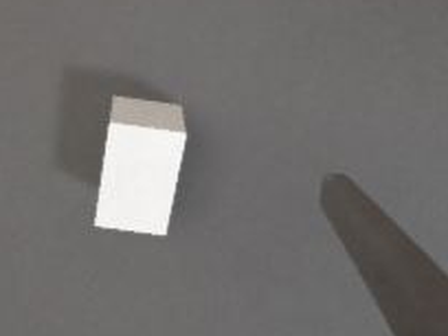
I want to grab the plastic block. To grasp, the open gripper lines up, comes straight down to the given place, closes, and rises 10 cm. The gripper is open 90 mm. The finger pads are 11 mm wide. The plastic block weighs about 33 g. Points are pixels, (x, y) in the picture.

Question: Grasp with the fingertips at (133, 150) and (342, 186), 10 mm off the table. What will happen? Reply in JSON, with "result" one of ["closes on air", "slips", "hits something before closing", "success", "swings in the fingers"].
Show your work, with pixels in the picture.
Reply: Way in: a finger hits the plastic block at (127, 160).
Answer: {"result": "hits something before closing"}
